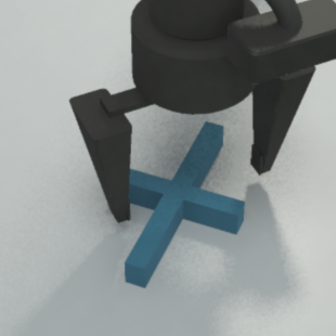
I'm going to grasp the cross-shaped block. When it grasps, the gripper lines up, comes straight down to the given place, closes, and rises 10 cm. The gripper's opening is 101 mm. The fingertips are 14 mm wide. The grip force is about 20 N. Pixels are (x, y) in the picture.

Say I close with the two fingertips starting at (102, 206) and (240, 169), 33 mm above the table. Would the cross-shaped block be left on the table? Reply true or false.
true
